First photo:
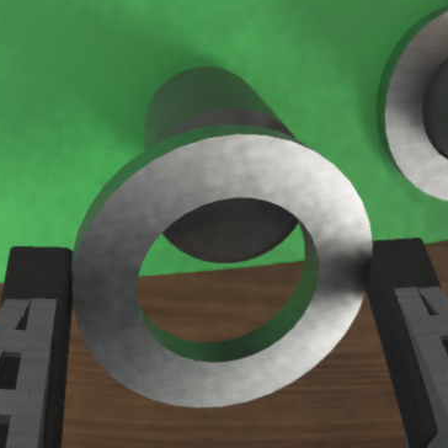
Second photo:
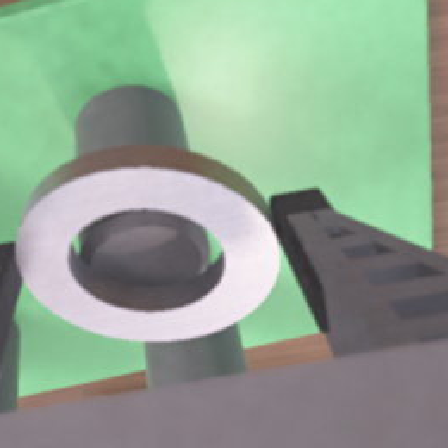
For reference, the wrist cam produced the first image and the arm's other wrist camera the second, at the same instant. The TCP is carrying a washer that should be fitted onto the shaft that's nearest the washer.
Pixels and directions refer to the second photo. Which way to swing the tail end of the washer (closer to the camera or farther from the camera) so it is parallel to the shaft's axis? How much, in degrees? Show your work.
If it were straight, the washer would be seen about 48° from end-on
It's seen about 49° from end-on
Its tail end leans 49 - 48 = 1° farther from the camera, so its leading end points closer to the camera
So: 1 degree closer
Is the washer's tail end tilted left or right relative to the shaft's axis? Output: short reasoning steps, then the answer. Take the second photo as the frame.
Leading end at [147, 238]
10 mm back along its center line: [145, 285]
If it were straight, that would be at [153, 284]
The difference has a component of 7.9 px left
At about 6.17 px/mm, that's 7.9 / 6.17 = 1.3 mm
Its tail end leans asin(1.3 / 10) = 7° that way, so its leading end points right
So: left
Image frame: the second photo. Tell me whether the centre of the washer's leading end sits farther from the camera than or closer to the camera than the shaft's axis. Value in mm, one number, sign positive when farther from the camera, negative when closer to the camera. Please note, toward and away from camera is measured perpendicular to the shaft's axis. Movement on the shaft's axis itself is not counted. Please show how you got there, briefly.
The second photo: leading end at [147, 238], shaft at [146, 266]
The first photo: leading end at [220, 267], shaft at [232, 193]
Let g be the gap along the axis, d the offset away from the second photo's camera, and s the offset to the right in the second photo
s ≈ 0.8 mm
In the second photo it looks -4.6 mm out along the axis: 0.77 g + 0.64 d = -4.6
In the first photo it looks 9.5 mm out along the axis: 0.37 g - 0.83 d - 0.42 s = 9.5
Solving: g = 2.8 mm, d = -10.6 mm
So: -10.6
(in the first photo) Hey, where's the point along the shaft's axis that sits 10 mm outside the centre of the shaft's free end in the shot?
[242, 220]
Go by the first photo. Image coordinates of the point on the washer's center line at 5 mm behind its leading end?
[229, 283]
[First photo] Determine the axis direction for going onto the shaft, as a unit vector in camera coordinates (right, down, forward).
[0.00, -0.18, 0.98]
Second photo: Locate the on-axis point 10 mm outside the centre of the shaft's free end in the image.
[151, 311]
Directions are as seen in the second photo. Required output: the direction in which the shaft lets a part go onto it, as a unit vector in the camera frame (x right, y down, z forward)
[-0.07, -0.59, 0.80]
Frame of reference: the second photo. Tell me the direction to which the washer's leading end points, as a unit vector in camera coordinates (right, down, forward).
[0.06, -0.61, 0.79]
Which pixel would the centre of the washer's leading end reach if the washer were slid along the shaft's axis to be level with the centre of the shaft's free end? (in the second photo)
[145, 225]
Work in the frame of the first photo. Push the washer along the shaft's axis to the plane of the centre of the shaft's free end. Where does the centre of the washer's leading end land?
[218, 259]
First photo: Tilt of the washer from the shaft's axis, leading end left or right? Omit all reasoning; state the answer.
left
